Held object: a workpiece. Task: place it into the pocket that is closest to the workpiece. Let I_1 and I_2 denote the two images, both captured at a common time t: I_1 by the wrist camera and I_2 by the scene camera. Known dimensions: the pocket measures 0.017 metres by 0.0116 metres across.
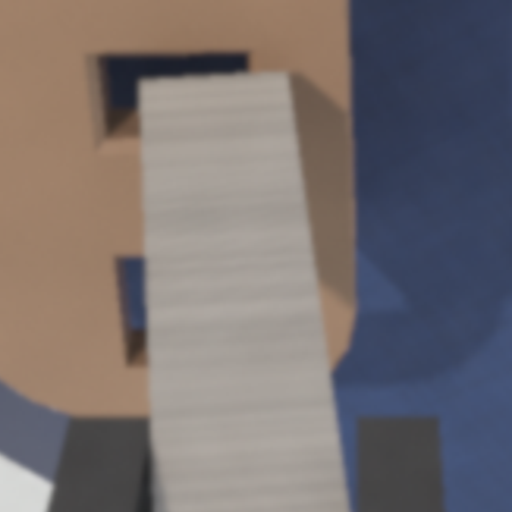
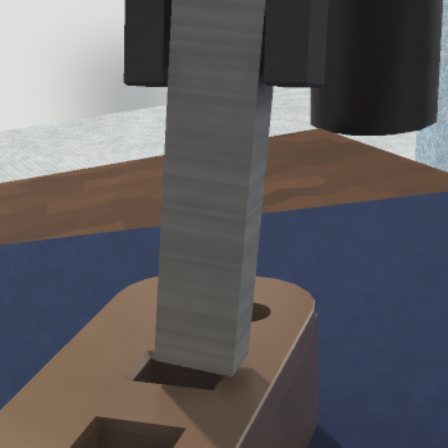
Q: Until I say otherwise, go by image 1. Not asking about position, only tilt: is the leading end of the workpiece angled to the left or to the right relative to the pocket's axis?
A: Left
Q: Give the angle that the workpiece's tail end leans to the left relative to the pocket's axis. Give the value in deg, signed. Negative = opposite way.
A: -6
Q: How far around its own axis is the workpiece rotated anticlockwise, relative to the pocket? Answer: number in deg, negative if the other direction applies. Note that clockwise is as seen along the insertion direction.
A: -1
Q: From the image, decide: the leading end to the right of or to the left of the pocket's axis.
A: Right
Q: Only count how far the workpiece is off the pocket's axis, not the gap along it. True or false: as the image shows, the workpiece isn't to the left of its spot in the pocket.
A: True
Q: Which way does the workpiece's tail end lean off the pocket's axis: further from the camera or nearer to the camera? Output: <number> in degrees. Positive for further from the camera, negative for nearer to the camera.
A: -1
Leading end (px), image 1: (215, 114)
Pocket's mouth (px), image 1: (175, 102)
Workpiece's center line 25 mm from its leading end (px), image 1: (227, 256)
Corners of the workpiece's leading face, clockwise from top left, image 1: (139, 78), (286, 69), (288, 149), (145, 158)
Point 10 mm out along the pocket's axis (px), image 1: (168, 156)
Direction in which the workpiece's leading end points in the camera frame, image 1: [-0.11, -0.55, 0.83]
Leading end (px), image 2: (201, 358)
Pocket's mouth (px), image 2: (179, 369)
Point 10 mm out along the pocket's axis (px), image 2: (176, 324)
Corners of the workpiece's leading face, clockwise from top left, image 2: (172, 339), (248, 355), (232, 378), (153, 361)
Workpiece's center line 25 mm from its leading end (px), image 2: (209, 240)
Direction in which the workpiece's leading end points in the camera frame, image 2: [-0.03, 0.90, 0.43]
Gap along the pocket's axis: 2.9 mm
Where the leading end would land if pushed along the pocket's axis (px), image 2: (202, 371)
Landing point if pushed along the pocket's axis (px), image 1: (216, 99)
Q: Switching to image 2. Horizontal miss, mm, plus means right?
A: 4.5 mm
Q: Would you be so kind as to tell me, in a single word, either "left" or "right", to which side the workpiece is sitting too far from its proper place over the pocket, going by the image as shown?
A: right
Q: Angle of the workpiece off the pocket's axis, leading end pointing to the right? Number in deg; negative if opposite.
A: -6
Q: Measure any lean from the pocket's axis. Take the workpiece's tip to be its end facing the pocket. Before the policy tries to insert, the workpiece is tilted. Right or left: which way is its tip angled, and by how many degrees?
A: Left, 6 degrees
